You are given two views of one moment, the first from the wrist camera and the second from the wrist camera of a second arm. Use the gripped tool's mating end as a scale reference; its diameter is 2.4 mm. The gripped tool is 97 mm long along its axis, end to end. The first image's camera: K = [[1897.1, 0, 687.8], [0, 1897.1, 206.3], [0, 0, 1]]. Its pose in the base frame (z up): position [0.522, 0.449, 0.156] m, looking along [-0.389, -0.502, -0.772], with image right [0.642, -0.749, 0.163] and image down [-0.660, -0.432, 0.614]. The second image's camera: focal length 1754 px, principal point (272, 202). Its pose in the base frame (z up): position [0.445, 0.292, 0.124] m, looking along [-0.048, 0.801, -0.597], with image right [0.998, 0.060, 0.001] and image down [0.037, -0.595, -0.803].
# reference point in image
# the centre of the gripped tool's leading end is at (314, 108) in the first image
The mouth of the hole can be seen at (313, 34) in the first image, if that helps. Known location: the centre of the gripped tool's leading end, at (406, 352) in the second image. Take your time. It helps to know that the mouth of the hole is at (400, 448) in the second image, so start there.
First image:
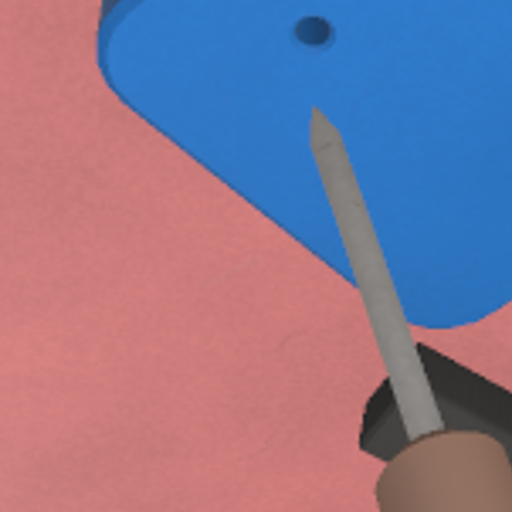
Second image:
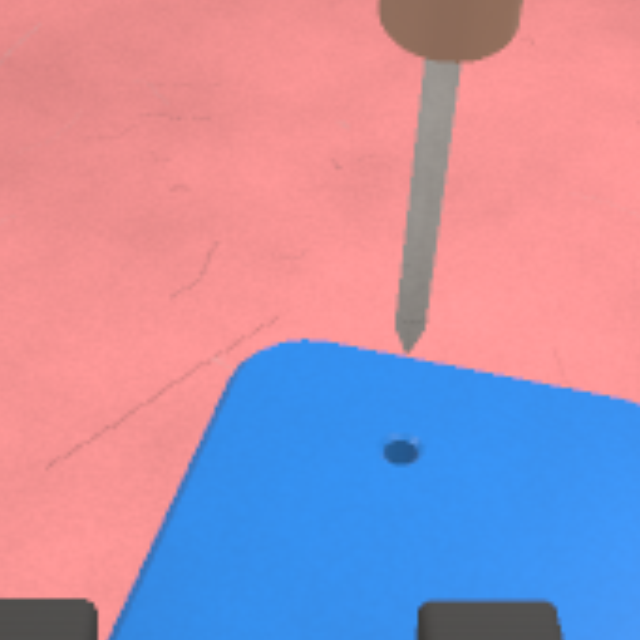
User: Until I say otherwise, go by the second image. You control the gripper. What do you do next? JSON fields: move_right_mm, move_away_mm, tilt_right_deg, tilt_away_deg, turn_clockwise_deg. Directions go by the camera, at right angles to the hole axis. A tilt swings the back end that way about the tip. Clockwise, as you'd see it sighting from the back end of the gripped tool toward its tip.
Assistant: {"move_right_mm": 0.0, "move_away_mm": 0.0, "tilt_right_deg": -2, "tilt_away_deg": 14, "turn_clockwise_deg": 0}
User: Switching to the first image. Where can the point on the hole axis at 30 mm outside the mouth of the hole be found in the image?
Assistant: (317, 262)
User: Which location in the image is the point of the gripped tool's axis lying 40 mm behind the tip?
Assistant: (450, 502)
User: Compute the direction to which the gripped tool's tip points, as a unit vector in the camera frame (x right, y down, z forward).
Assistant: [-0.35, -0.68, 0.64]
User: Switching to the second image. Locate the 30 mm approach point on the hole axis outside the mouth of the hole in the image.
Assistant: (418, 156)
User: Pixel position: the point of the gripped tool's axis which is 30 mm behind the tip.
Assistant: (438, 96)
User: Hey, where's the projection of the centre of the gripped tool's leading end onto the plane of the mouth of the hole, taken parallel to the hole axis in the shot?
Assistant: (400, 448)
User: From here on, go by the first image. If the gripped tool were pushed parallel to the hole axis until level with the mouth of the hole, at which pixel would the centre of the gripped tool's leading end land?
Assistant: (313, 34)
